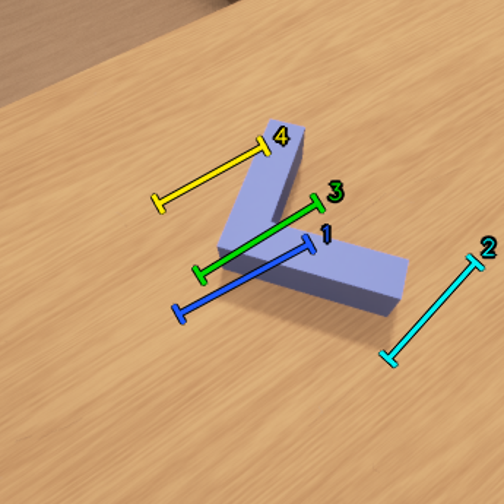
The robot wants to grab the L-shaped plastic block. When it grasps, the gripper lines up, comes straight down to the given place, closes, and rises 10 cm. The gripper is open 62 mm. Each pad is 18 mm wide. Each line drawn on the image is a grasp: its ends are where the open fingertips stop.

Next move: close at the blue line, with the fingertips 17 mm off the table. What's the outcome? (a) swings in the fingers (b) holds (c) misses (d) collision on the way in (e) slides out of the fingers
d
